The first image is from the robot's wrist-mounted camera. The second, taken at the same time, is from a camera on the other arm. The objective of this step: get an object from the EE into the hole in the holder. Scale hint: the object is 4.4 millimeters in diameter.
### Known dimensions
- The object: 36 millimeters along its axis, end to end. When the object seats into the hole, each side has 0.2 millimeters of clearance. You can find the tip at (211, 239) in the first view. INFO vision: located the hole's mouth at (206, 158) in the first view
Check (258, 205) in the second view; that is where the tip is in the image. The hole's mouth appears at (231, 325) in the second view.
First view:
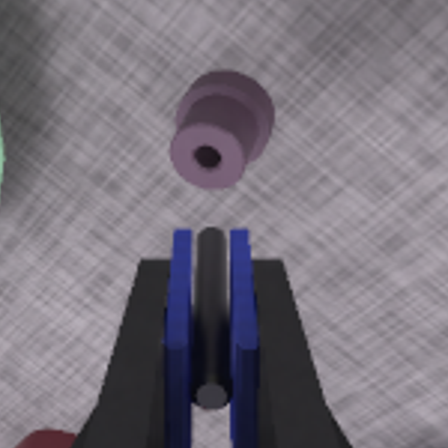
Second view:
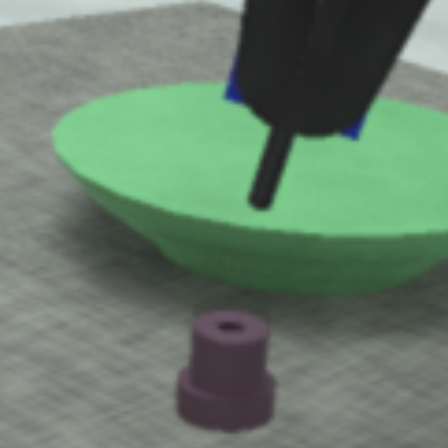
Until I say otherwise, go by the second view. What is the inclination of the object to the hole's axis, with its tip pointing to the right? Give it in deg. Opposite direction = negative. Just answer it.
-11
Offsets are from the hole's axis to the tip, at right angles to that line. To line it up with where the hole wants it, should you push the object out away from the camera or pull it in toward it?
Push out
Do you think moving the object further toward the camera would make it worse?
Yes
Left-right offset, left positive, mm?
-3.1 mm
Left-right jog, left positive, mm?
3.1 mm
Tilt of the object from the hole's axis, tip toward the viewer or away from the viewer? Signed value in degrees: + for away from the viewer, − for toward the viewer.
16
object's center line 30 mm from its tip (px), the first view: (211, 363)
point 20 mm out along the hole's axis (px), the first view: (173, 228)
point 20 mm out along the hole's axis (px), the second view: (239, 219)
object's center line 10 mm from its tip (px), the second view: (274, 157)
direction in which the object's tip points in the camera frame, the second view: [-0.31, 0.75, 0.58]
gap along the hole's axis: 25.4 mm
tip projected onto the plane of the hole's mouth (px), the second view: (247, 344)
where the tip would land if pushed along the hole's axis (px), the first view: (248, 146)
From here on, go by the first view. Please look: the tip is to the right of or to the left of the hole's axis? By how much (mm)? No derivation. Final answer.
right, 5.8 mm
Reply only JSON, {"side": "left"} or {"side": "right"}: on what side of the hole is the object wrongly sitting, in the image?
{"side": "right"}
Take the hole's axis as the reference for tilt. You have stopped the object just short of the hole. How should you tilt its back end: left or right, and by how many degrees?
Left, 9°
